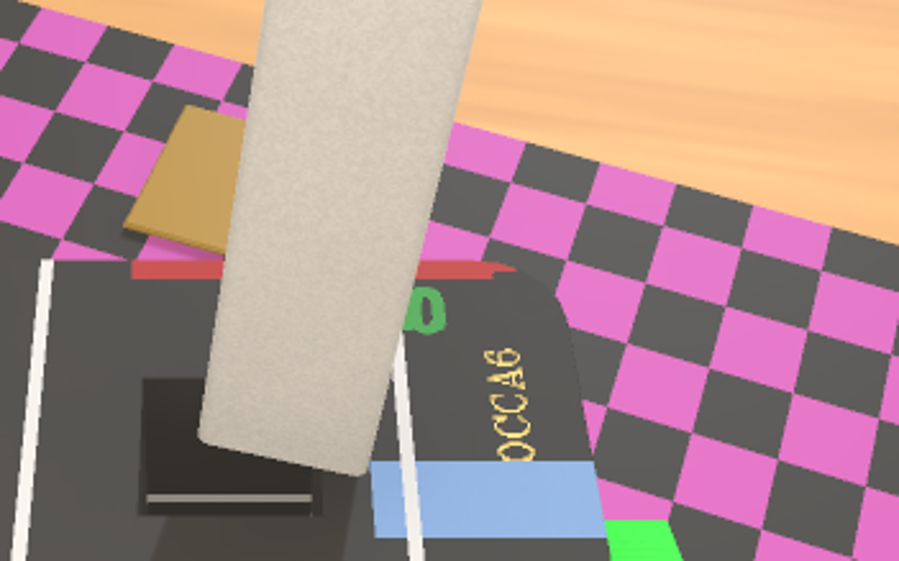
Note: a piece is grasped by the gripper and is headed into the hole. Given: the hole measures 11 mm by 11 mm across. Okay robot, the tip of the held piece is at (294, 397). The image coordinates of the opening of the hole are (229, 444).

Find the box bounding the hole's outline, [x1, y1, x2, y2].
[137, 377, 323, 516]
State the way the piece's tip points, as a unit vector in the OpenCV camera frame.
[-0.11, 0.74, 0.66]
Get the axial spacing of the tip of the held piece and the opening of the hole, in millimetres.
4.1
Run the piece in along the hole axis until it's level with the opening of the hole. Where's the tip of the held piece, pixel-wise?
(292, 443)
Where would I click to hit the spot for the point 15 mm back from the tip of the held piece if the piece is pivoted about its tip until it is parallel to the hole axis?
(301, 212)
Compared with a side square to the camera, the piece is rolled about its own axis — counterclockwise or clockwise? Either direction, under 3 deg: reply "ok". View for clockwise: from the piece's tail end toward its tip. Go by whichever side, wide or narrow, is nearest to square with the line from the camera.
ok
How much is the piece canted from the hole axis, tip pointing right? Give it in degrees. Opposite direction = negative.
-6.3
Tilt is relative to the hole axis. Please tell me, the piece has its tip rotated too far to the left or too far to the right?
Too far to the left.
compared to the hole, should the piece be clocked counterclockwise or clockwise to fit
counterclockwise
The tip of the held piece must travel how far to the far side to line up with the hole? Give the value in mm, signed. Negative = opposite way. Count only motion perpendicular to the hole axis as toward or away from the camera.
-0.2
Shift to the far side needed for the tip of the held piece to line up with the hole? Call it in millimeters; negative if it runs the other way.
-0.2
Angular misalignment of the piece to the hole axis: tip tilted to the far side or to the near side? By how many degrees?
0.7 deg to the near side
